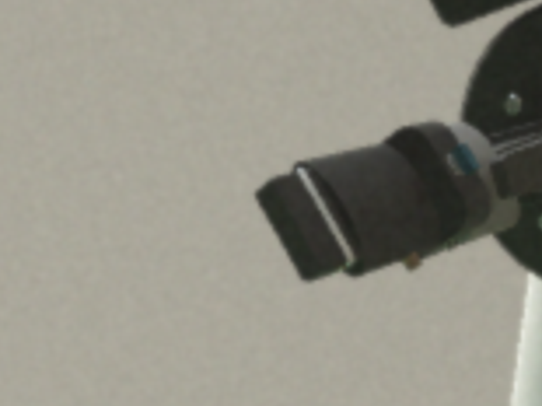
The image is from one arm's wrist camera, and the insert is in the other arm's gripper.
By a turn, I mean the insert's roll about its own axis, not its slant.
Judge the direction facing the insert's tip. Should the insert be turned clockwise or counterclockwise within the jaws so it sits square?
Clockwise
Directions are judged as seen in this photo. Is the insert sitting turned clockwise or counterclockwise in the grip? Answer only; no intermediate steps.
Counterclockwise
